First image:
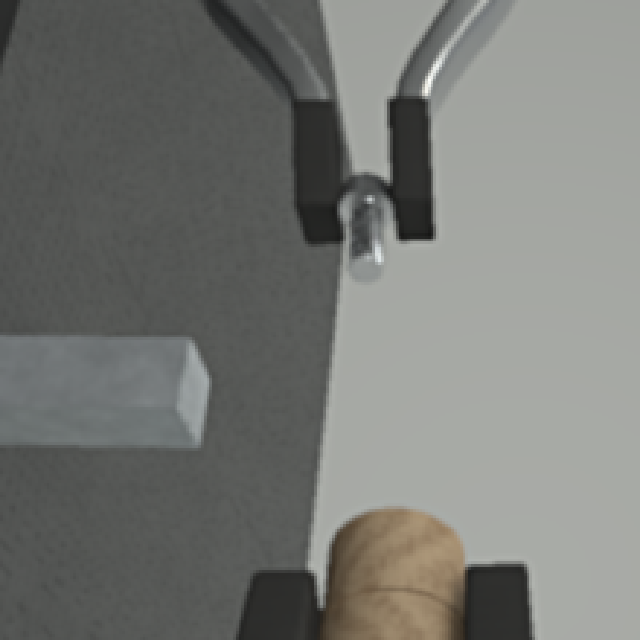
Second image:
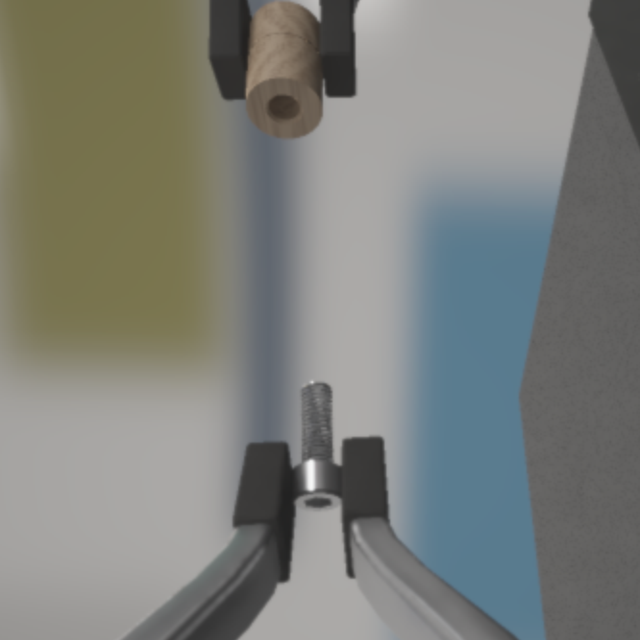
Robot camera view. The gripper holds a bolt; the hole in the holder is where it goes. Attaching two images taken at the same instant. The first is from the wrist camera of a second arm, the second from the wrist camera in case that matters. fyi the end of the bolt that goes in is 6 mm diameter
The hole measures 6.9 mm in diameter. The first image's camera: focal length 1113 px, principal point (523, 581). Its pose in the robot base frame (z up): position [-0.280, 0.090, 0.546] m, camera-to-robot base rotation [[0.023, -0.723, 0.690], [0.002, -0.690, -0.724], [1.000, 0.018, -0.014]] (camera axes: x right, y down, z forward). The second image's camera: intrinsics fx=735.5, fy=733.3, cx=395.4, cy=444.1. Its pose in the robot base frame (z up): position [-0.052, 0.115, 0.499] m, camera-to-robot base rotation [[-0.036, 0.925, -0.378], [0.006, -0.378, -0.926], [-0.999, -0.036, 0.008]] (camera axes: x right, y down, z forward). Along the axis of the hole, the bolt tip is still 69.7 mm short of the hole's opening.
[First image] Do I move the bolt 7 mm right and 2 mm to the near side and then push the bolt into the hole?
Not yet. Swing the bolt's back end 2 degrees right and 4 degrees to the far side, pivoting on its tip. Then make that move, and slide it straight in.
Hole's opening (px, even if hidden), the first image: (396, 558)
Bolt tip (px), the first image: (365, 270)
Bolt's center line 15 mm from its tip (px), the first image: (366, 219)
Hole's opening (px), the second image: (284, 109)
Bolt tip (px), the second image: (316, 389)
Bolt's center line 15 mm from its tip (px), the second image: (317, 460)
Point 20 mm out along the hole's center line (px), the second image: (282, 180)
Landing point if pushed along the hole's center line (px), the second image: (318, 111)
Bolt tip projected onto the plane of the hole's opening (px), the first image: (337, 564)
